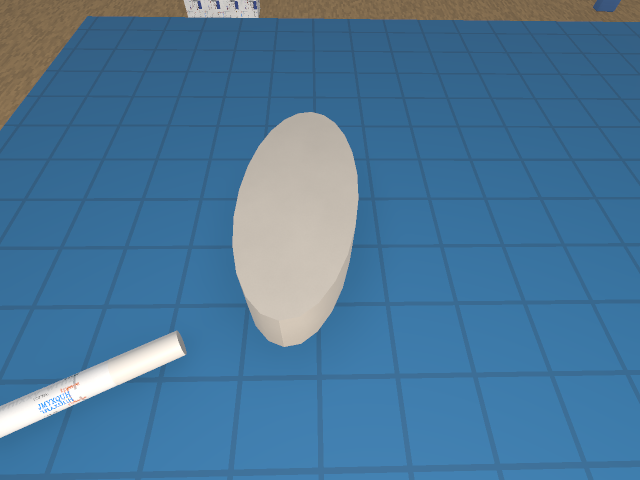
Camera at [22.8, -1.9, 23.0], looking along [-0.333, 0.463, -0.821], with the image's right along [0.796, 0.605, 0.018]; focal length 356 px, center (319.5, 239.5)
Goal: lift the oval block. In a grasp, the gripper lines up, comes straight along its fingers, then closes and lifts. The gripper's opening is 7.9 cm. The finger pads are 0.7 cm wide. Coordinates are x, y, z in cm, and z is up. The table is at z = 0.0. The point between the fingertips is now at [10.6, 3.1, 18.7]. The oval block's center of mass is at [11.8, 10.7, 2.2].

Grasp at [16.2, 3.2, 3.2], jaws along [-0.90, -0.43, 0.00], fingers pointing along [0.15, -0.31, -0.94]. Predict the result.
It slips out of the fingers as they lift.
